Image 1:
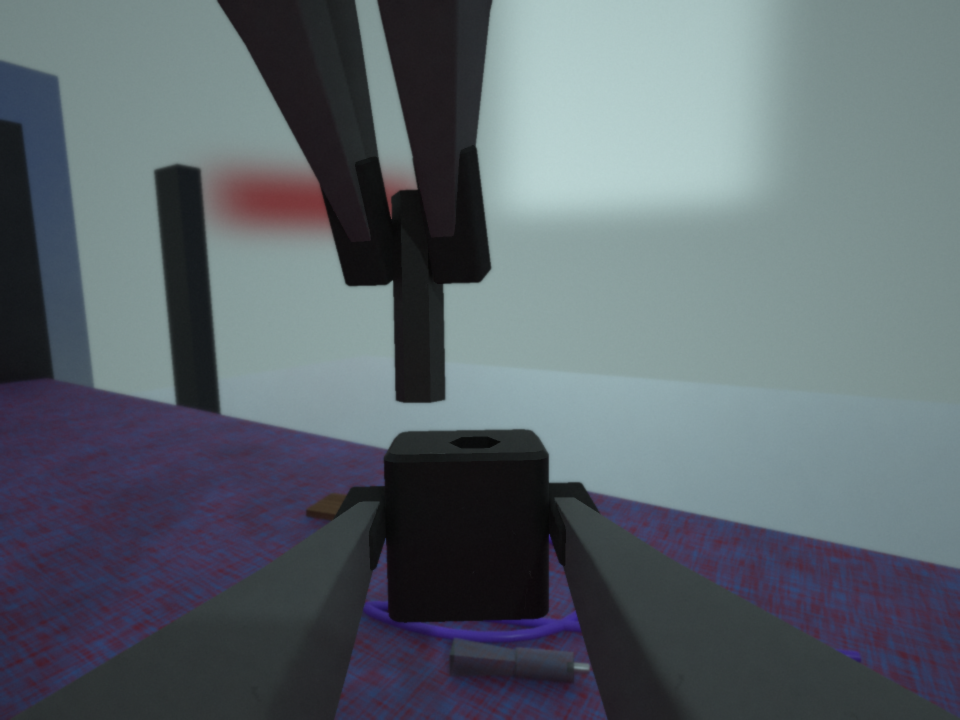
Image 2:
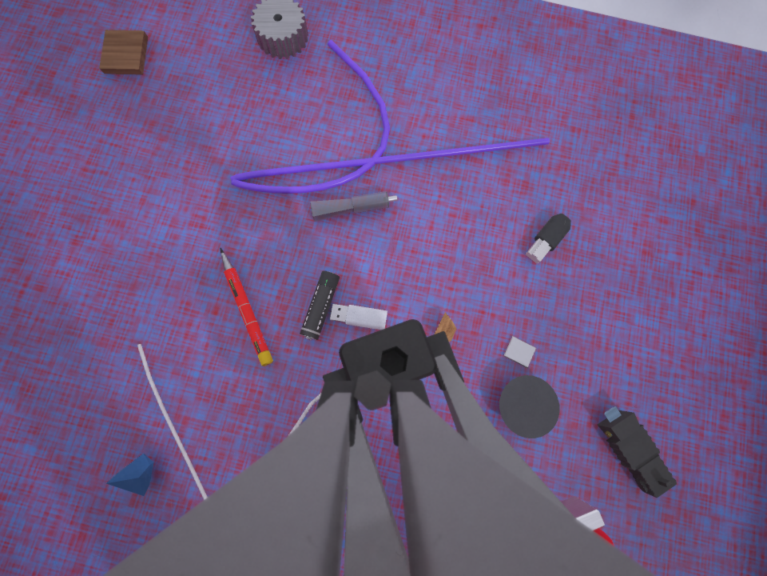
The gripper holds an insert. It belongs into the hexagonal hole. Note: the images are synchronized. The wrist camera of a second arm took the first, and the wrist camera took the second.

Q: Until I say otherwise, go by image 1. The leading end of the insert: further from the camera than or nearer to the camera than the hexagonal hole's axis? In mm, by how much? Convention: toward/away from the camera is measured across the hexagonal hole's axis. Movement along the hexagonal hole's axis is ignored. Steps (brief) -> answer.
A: Tip at (420, 400), hexagonal hole at (475, 442)
Gap along the axis ≈ 10.7 mm
Pushed straight in, it lands at (421, 455)
Its miss has a component of 11.7 px nearer to the camera
Scale that way ≈ 1.33 px/mm
Offset = 11.7 / 1.33 = 8.8 mm
Answer: 8.8 mm nearer
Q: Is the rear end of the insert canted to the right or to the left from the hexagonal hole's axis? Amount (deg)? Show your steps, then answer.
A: Tip at (420, 400)
30 mm back along its center line: (417, 241)
If it were straight, that would be at (416, 239)
The difference has a component of 0.0 px to the right
At about 5.41 px/mm, that's 0.0 / 5.41 = 0.0 mm
Its rear end leans asin(0.0 / 30) = 0° that way
Answer: 0 degrees
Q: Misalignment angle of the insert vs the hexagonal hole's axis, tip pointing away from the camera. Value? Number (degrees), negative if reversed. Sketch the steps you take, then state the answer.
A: Tip at (420, 400)
30 mm back along its center line: (417, 241)
If it were straight, that would be at (416, 239)
The difference has a component of 1.5 px further from the camera
At about 0.81 px/mm, that's 1.5 / 0.81 = 1.9 mm
Its rear end leans asin(1.9 / 30) = 4° that way, so its tip points nearer to the camera
Answer: -4
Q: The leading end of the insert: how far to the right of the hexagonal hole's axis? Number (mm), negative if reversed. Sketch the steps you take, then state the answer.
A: Tip at (420, 400), hexagonal hole at (475, 442)
Gap along the axis ≈ 10.7 mm
Pushed straight in, it lands at (421, 455)
Its miss has a component of 53.3 px to the left
Scale that way ≈ 4.99 px/mm
Offset = 53.3 / 4.99 = 10.7 mm
Answer: -10.7
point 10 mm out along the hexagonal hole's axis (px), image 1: (474, 395)
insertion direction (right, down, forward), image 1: [0.01, 1.00, 0.09]
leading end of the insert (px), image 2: (375, 395)
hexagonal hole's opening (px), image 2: (394, 360)
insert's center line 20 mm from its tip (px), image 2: (374, 393)
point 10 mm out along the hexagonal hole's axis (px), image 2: (395, 359)
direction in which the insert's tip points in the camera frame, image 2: [0.01, 0.29, 0.96]
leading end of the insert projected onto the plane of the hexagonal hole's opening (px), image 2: (375, 395)
